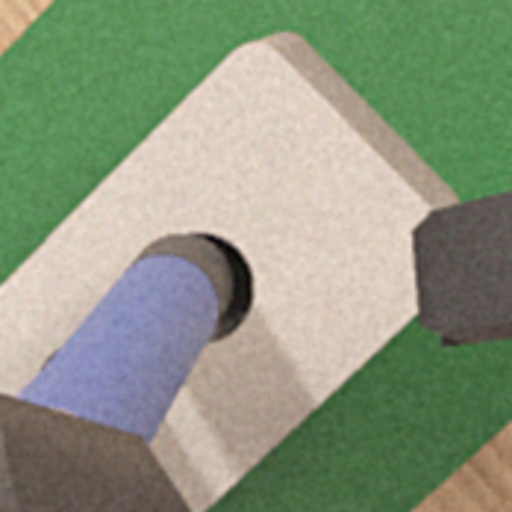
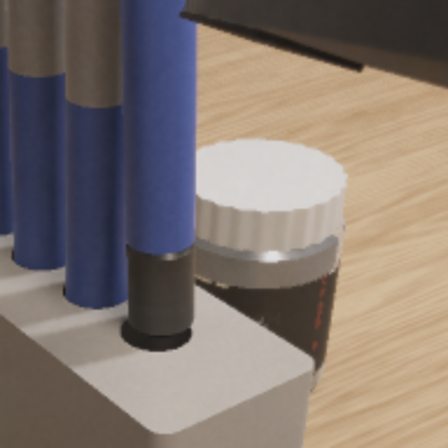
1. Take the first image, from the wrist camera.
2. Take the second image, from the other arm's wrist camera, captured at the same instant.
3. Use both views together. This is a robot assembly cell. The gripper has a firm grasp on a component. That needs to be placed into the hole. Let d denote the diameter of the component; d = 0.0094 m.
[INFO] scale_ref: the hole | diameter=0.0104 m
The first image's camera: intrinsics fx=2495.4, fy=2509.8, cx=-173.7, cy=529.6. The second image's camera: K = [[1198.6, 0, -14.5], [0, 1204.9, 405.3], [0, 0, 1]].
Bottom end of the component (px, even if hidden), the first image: (181, 282)
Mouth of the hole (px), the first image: (198, 288)
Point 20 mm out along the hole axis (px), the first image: (176, 316)
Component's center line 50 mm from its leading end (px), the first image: (103, 396)
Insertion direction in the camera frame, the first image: [0.23, -0.21, 0.95]
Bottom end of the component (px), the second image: (161, 324)
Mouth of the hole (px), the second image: (155, 331)
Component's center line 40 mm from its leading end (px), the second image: (159, 49)
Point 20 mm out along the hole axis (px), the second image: (162, 205)
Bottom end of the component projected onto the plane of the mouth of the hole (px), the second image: (161, 326)
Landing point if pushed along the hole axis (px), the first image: (182, 282)
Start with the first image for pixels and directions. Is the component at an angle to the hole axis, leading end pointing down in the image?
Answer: No
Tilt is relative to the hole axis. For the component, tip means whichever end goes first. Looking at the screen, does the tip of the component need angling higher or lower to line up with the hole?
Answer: Lower
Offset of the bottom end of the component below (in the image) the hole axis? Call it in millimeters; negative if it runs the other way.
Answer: -0.6
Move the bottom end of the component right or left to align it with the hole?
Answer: Right
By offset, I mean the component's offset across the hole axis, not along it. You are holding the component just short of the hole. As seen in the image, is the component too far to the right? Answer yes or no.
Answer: No
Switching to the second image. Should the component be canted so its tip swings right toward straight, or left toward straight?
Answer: Left
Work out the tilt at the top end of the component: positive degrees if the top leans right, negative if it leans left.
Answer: -3°
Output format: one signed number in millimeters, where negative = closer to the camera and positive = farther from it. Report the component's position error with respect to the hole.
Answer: 1.4
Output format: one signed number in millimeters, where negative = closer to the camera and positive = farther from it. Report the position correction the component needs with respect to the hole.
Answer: -1.4
